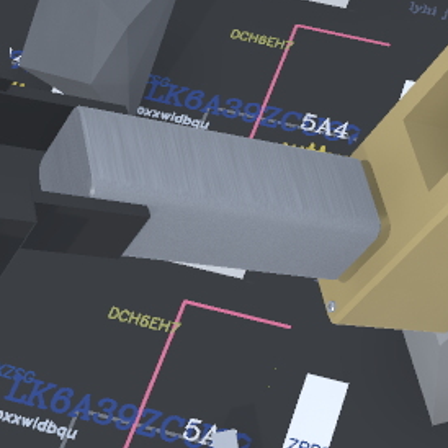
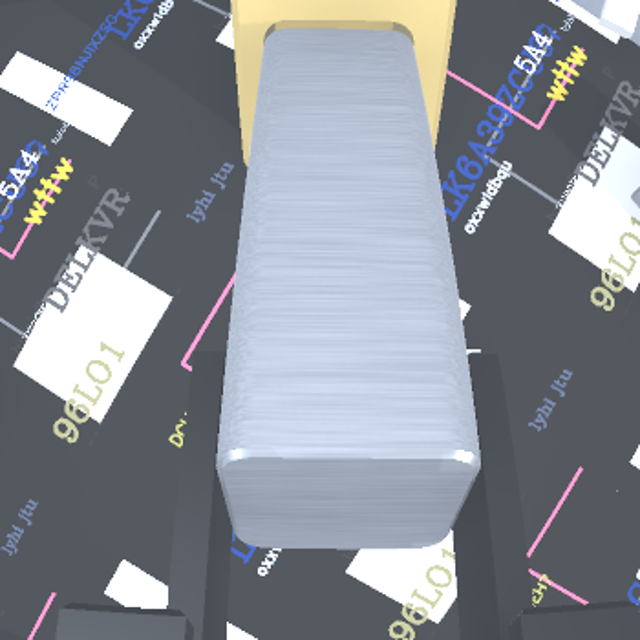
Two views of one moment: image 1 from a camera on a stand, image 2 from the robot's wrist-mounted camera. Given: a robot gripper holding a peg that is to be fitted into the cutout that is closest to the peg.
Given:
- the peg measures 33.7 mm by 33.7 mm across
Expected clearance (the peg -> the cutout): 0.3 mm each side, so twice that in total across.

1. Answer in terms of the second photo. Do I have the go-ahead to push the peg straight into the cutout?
Yes. It's lined up and straight, so push it straight in.
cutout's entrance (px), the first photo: (353, 221)
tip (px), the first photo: (346, 219)
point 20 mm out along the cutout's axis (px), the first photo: (306, 214)
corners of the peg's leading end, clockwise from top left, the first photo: (359, 156), (383, 231), (333, 282), (312, 208)
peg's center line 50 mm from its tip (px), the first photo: (221, 200)
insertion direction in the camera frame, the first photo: [0.79, 0.10, 0.61]
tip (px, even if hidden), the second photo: (337, 89)
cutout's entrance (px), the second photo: (337, 82)
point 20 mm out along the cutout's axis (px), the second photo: (339, 130)
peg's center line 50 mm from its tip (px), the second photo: (341, 235)
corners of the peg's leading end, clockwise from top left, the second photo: (266, 30), (411, 32), (399, 143), (271, 141)
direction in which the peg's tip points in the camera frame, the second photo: [0.01, -0.83, 0.55]
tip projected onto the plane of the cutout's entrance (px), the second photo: (337, 82)
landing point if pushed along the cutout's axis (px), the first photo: (353, 220)
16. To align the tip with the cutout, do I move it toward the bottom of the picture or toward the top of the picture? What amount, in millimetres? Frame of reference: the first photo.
down, 0.2 mm
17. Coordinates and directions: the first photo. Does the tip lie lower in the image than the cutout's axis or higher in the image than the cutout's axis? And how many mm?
higher, 0.2 mm
